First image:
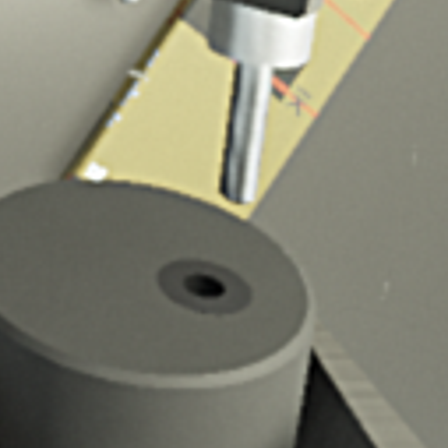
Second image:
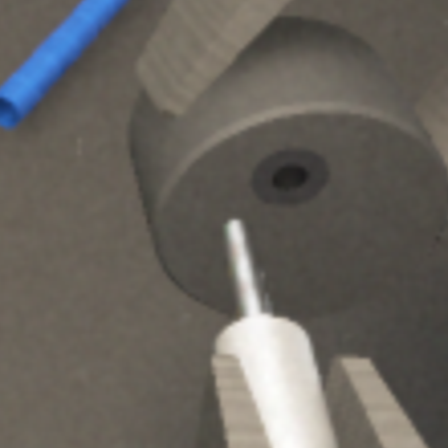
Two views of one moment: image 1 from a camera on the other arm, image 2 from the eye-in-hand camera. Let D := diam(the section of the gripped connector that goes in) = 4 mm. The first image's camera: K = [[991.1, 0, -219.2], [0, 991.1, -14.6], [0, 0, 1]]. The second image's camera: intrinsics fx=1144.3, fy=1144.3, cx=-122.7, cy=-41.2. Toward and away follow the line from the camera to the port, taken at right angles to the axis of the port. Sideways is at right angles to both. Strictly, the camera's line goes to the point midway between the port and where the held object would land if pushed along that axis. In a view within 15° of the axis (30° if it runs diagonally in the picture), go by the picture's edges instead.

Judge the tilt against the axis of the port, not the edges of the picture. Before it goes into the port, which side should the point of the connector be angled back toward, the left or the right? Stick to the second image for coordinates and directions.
It should be angled back toward the left.

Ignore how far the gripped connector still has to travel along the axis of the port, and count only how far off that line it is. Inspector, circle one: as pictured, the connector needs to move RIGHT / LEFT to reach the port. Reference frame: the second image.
Right

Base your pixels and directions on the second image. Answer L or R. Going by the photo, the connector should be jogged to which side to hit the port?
R
